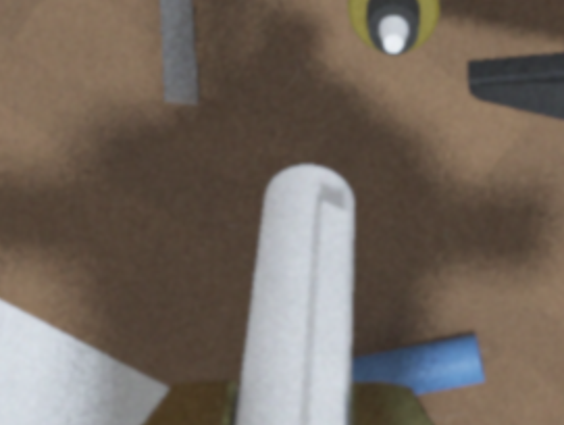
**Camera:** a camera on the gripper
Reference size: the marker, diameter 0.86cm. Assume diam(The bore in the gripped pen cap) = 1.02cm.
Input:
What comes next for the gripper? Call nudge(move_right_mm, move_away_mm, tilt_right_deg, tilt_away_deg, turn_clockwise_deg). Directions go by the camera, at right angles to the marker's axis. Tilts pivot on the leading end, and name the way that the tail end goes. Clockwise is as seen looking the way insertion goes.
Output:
nudge(10.3, -13.6, -1, -3, 0)

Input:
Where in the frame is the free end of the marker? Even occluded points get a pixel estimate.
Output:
(393,43)

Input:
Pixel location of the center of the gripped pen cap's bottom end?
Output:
(309,202)

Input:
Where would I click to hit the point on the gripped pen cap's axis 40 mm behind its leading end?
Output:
(294,408)

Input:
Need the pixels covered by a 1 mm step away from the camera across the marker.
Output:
6.7

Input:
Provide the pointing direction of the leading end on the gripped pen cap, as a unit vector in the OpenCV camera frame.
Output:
[-0.07, -0.70, 0.72]

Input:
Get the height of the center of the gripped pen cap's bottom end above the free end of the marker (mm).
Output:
24 mm

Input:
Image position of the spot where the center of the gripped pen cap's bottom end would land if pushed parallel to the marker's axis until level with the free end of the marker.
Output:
(319,122)

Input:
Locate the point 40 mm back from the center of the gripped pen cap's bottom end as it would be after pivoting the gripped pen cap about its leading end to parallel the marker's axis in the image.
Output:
(287,392)

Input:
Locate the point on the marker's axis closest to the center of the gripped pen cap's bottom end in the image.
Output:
(393,117)

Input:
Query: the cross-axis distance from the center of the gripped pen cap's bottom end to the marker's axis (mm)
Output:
17 mm
